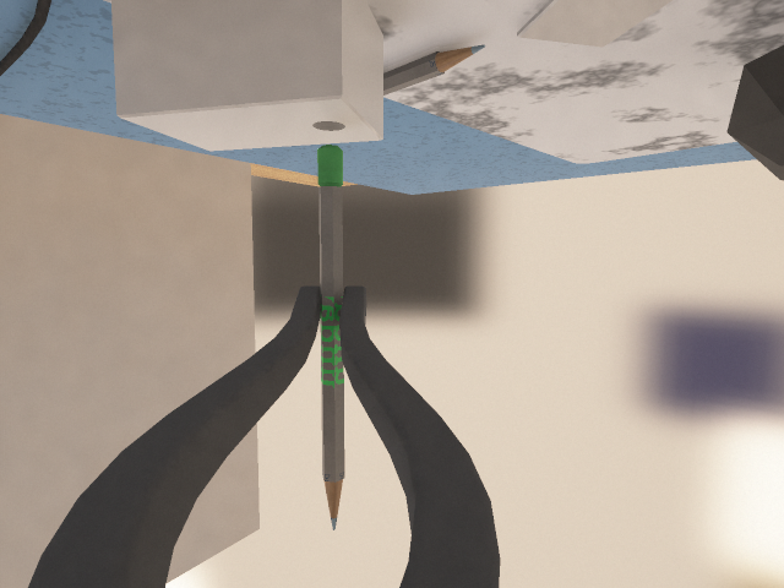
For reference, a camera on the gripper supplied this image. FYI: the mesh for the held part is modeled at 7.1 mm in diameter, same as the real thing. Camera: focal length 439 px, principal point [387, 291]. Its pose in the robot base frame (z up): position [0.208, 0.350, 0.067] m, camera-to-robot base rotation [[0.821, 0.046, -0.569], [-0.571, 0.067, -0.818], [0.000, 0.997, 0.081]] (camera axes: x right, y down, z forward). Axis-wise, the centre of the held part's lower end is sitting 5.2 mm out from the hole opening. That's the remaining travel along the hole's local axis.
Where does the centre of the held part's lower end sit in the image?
[330, 147]
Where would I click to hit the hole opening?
[329, 126]
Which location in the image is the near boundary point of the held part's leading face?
[330, 144]
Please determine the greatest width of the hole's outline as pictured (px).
33
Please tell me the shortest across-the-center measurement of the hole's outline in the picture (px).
9
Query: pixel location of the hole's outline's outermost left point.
[312, 125]
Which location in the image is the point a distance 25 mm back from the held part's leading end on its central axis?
[331, 236]
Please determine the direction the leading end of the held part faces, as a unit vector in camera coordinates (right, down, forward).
[0.00, -1.00, -0.08]
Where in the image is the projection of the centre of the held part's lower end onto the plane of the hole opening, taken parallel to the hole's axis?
[329, 128]
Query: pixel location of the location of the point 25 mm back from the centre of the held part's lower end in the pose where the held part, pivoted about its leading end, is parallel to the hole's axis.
[331, 236]
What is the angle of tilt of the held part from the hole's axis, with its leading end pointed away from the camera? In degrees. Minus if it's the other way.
0.0
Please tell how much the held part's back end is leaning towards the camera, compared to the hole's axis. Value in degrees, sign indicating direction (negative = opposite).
0.0
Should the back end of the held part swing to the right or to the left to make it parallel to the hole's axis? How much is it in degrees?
0.0 deg
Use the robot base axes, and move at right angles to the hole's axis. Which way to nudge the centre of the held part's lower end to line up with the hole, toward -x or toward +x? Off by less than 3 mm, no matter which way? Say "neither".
neither
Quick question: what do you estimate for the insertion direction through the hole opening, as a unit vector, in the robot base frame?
[0.00, 0.00, -1.00]
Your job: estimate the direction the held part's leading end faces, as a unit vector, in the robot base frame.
[0.00, 0.00, -1.00]
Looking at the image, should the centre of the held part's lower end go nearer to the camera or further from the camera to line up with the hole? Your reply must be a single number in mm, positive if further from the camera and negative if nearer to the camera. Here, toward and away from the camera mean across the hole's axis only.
-1.9
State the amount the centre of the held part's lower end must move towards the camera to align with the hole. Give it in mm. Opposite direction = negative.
1.9
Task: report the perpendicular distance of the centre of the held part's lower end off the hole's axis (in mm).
2.0
